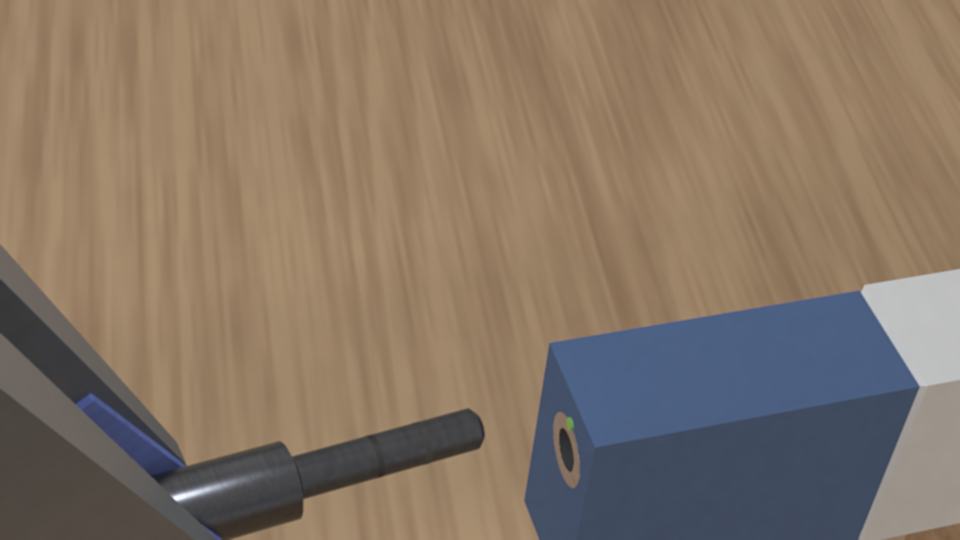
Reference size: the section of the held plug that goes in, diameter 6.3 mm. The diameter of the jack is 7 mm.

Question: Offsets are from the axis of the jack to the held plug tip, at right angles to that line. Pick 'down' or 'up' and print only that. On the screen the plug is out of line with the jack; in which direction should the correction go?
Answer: down

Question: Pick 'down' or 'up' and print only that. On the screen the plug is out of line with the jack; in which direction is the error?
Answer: up

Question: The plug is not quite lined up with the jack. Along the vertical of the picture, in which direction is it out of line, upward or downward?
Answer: Upward

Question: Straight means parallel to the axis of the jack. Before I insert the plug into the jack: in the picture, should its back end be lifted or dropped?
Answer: Lifted

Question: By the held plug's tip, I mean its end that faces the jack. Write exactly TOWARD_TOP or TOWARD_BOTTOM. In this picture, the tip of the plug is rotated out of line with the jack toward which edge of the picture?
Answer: TOWARD_TOP

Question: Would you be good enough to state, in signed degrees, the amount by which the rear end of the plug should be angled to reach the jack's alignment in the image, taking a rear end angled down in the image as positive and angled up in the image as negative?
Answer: -5.1°

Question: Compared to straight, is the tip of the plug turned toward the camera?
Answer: No

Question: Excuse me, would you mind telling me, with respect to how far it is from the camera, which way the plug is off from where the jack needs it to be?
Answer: Too near the camera

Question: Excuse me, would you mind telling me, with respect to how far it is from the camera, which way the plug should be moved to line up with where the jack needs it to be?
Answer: Farther from the camera

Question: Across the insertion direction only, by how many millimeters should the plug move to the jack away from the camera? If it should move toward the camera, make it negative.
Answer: +7.9 mm
